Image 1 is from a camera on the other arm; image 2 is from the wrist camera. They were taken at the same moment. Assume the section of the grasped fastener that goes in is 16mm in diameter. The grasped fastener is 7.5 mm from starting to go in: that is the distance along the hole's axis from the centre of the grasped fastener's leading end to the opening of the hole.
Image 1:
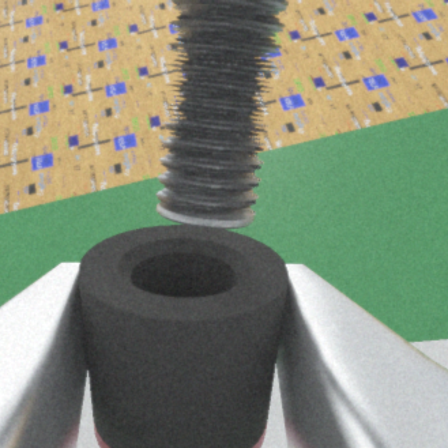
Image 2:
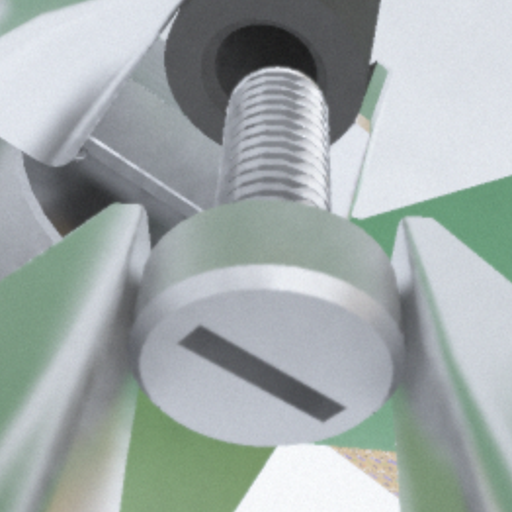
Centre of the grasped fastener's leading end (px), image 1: (204, 216)
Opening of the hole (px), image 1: (184, 264)
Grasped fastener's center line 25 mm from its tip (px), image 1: (226, 36)
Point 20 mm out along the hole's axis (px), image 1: (187, 136)
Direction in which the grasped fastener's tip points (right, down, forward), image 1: [-0.11, 0.91, 0.41]
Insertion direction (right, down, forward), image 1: [-0.03, 0.84, 0.54]
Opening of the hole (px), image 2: (263, 79)
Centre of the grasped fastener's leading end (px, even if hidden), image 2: (277, 110)
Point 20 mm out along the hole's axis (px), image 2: (238, 157)
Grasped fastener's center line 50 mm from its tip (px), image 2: (266, 357)
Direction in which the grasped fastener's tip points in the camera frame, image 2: [0.02, -0.72, 0.70]
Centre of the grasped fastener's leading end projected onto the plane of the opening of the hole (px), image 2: (285, 82)
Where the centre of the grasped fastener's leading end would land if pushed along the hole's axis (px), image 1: (202, 259)
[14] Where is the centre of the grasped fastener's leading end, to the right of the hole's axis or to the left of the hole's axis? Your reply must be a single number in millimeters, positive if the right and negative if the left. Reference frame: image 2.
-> 4
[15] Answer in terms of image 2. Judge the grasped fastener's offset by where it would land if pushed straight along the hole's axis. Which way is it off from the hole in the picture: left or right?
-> Right
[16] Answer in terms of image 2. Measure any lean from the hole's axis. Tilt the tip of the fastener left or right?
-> Right
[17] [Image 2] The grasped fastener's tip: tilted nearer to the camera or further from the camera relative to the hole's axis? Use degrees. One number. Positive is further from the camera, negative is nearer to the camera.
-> 6
